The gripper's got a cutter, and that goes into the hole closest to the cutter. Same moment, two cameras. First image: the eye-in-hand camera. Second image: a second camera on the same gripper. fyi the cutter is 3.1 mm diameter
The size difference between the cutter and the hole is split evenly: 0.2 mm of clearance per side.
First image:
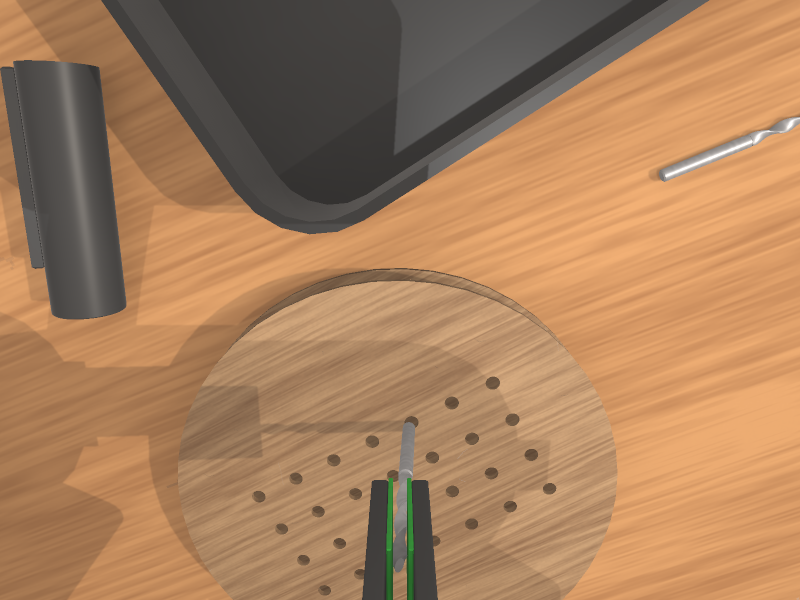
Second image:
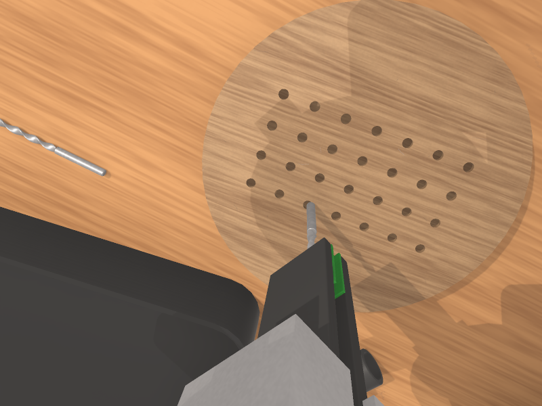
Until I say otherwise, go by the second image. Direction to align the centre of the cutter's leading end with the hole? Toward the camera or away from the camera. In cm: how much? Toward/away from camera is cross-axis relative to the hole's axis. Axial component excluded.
away, 0.01 cm

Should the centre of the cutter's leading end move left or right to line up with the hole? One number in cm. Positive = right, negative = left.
-0.11

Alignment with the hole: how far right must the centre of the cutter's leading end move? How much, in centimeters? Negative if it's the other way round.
-0.11

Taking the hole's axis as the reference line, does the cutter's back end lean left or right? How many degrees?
right, 2°

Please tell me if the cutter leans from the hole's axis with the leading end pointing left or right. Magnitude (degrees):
left, 2°

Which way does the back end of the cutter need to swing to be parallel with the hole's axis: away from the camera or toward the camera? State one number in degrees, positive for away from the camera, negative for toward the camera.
-2

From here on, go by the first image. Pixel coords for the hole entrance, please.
[411, 422]

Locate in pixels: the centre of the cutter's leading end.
[409, 427]

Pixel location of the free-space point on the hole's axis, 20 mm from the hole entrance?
[413, 465]

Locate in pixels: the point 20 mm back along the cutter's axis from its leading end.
[405, 471]

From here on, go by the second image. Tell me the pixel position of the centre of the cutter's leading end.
[310, 205]

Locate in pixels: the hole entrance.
[307, 205]

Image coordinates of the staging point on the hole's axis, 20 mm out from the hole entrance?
[306, 226]

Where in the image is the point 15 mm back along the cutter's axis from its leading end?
[311, 223]

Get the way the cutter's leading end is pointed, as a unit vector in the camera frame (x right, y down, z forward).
[0.08, -0.39, 0.92]

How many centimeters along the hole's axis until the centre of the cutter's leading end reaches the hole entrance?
0.07 cm

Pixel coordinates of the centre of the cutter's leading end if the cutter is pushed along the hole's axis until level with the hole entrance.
[310, 204]

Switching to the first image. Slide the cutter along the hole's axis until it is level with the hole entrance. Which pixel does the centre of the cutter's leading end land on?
[408, 425]
